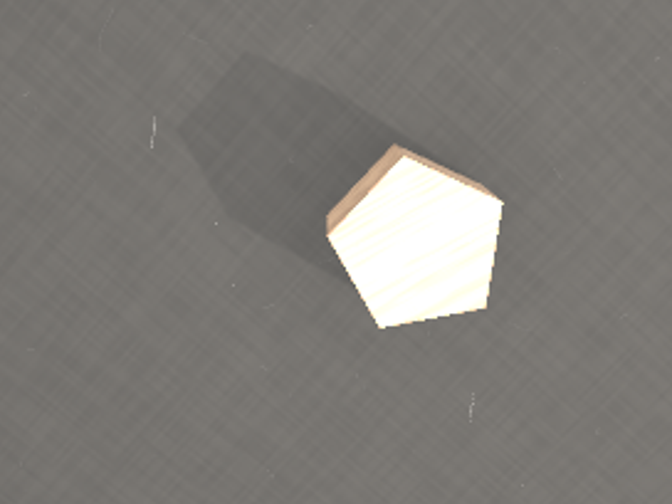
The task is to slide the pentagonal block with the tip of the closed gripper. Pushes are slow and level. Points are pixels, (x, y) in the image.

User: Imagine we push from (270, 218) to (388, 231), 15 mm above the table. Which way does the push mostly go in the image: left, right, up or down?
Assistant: right

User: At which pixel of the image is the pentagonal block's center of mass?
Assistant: (414, 235)

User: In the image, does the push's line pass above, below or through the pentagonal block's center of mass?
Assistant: Through it

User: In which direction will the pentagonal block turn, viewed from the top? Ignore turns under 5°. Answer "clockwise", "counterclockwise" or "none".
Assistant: none
